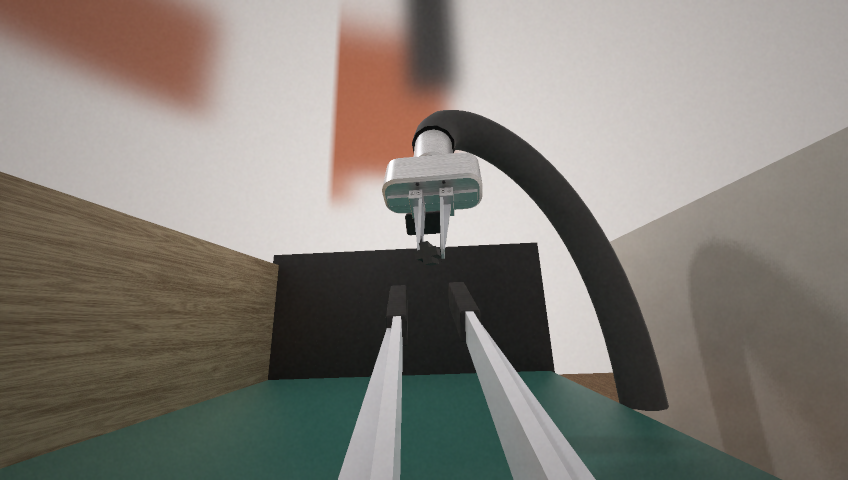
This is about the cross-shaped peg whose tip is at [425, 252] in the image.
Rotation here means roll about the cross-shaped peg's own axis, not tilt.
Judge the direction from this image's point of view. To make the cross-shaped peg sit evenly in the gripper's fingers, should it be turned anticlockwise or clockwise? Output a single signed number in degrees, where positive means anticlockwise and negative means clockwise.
-11
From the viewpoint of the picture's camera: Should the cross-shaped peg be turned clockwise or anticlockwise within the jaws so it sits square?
clockwise
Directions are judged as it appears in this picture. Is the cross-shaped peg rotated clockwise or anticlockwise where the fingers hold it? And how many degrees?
anticlockwise, 11°
